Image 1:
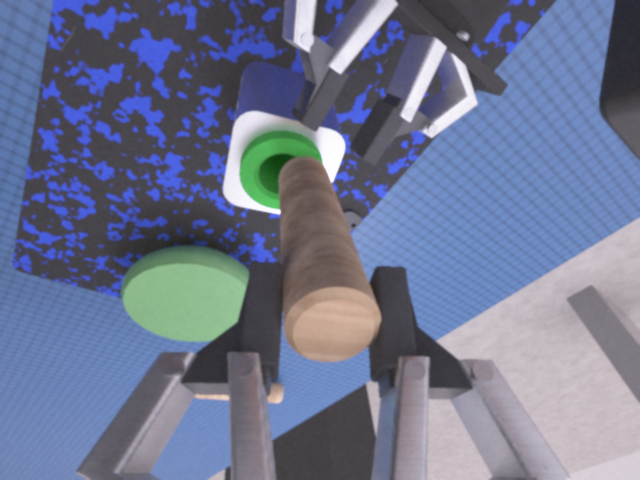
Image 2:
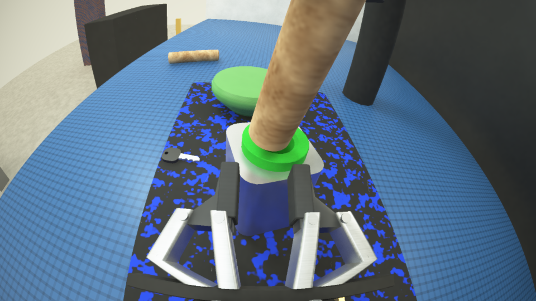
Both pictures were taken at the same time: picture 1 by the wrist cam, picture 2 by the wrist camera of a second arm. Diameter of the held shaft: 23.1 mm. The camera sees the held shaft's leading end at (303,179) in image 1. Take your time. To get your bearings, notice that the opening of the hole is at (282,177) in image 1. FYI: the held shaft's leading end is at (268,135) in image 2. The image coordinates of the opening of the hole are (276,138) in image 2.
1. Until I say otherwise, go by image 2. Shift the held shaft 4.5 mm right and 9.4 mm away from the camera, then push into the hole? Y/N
No. Tilt the held shaft's tail end 9° left and 11° away from the camera, pivoting on its tip. Then make that move, and push it straight in.
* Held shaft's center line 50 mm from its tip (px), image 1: (313,229)
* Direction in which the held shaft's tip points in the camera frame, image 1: [-0.11, -0.49, 0.87]
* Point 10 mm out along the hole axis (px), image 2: (279,124)
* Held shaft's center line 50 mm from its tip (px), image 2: (302,57)
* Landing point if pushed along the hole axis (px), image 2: (266,146)
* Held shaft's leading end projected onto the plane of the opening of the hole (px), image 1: (302,170)

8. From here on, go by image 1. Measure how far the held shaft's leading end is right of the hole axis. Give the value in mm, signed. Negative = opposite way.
9.8

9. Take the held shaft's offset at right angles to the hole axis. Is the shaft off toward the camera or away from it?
toward

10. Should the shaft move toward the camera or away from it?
away
